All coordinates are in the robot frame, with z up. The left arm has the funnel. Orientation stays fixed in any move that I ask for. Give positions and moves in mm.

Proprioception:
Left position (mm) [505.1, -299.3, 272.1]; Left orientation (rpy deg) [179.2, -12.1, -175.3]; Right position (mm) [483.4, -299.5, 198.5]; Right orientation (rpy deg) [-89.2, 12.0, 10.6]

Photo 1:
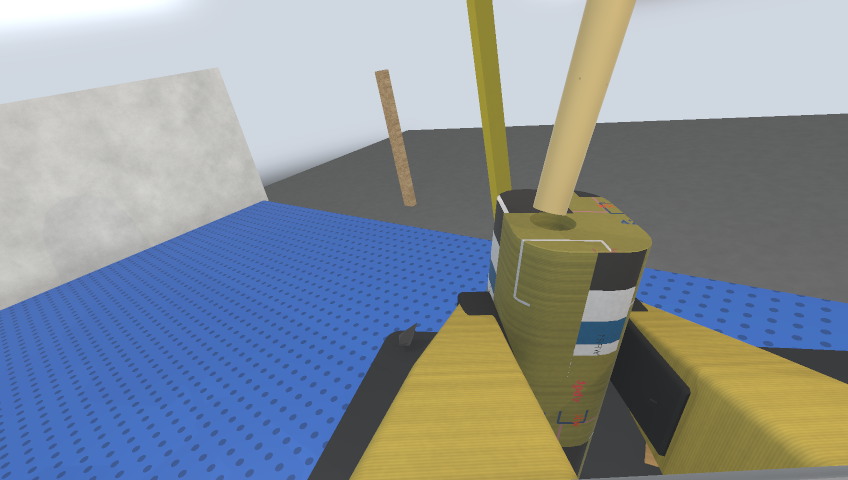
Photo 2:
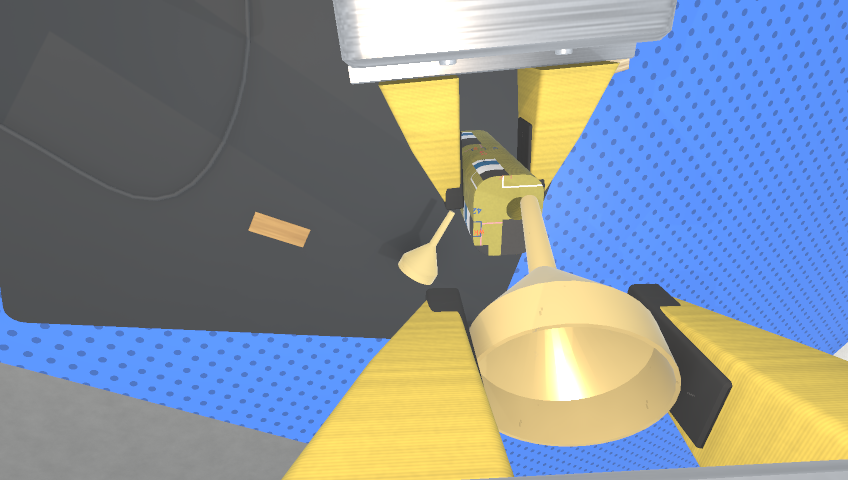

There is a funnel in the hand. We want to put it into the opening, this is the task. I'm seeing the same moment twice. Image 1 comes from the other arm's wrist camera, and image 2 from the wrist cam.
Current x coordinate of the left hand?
505.1 mm

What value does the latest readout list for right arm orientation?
[-89.2, 12.0, 10.6]

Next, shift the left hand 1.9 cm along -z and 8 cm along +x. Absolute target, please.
[585.1, -299.3, 253.1]
